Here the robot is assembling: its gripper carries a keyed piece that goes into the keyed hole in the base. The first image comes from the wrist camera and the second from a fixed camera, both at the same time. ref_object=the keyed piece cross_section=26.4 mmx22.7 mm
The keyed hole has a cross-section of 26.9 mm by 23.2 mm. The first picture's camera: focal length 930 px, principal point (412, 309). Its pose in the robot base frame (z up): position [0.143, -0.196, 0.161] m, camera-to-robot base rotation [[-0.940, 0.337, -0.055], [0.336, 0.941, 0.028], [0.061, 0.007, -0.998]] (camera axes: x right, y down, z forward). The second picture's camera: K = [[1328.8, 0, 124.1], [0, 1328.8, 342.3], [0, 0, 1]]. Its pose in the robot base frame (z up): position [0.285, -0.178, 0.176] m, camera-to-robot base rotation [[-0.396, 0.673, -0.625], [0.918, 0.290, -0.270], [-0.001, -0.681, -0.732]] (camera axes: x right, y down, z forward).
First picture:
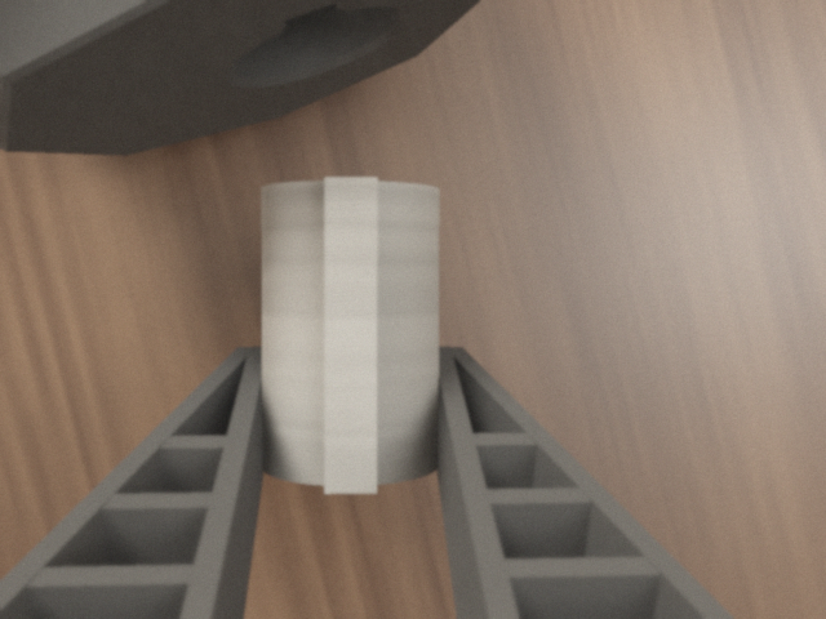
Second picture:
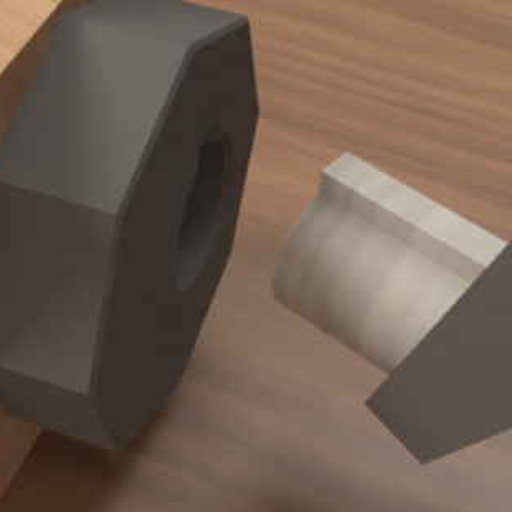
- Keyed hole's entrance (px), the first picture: (318, 49)
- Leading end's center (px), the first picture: (350, 189)
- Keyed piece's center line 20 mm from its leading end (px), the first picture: (350, 344)
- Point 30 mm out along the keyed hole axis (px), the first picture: (394, 264)
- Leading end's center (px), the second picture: (319, 238)
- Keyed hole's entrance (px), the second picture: (204, 213)
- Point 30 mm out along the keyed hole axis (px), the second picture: (390, 266)
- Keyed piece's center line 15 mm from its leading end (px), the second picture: (402, 288)
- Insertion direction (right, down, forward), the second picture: [-0.92, -0.29, 0.27]
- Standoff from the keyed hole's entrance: 19 mm
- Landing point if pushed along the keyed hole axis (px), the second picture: (200, 204)
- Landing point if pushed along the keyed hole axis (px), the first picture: (300, 47)
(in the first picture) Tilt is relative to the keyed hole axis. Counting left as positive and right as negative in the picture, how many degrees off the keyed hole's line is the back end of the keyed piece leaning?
20°
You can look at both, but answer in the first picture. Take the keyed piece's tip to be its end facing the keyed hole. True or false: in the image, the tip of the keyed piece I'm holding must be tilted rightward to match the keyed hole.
False
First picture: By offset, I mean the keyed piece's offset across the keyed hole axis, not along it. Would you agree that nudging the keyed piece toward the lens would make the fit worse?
Yes
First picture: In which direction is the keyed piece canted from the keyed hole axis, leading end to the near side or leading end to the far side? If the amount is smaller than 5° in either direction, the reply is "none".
none
